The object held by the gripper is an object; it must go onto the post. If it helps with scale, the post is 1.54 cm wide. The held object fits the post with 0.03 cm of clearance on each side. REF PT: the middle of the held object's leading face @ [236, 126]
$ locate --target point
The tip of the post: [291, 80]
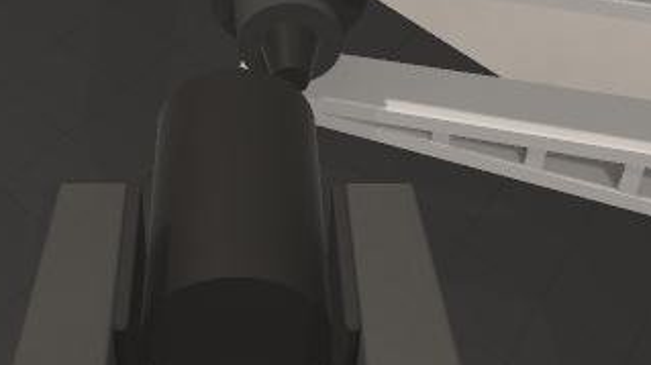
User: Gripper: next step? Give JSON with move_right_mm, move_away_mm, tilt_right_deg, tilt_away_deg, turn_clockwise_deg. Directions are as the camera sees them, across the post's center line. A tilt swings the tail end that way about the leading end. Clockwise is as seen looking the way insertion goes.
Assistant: {"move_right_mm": 6.7, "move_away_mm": 3.1, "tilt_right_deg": -1, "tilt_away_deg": 0, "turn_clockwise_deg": 0}
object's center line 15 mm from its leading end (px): [236, 224]
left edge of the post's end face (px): [273, 81]
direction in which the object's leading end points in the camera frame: [0.00, -0.55, 0.83]
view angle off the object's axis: 43°
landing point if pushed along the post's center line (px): [238, 62]
